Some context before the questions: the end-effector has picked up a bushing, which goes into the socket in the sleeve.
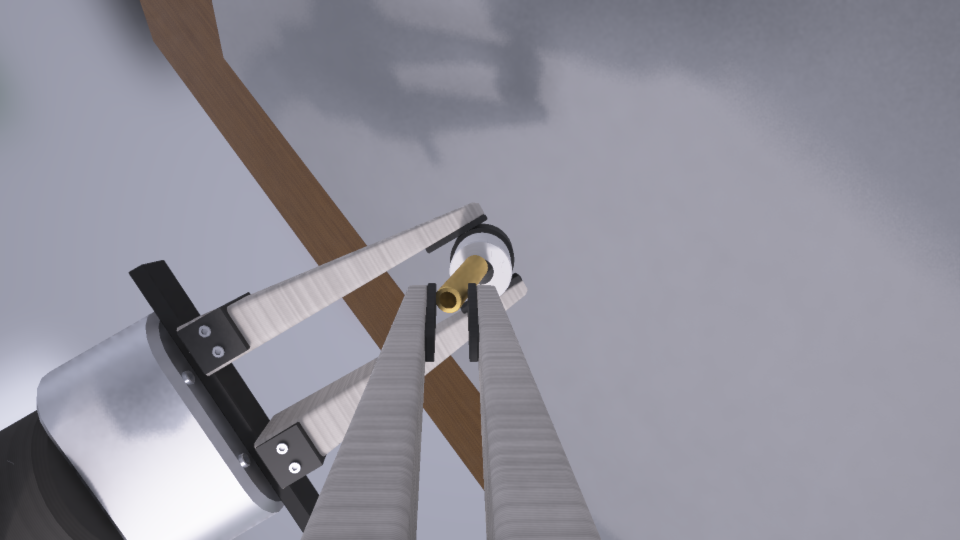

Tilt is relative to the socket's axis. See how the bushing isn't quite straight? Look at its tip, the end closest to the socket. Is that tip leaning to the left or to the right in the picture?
Right

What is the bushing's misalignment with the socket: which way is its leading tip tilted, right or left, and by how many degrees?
Right, 14 degrees

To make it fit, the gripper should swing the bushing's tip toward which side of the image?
Left

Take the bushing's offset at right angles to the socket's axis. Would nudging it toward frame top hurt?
Yes

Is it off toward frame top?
Yes

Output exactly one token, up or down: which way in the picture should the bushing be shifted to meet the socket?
down

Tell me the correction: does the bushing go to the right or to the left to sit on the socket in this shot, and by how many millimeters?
To the right, 1.5 millimeters

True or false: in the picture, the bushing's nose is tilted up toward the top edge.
True

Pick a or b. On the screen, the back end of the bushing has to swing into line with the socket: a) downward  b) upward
b

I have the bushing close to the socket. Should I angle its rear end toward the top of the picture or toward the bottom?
Top
